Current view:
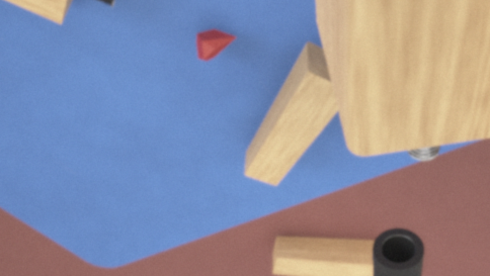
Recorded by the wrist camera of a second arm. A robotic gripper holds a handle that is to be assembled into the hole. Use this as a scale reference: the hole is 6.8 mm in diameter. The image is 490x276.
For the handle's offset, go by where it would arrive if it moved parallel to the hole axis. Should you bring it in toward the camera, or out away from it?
In toward the camera
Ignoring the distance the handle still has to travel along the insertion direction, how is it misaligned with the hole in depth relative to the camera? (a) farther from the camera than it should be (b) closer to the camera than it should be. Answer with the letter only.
a
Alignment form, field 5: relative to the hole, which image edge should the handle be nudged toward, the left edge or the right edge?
Left edge
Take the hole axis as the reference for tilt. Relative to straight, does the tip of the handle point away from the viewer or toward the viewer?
away
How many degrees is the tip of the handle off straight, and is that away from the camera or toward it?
5.7°, away from the camera
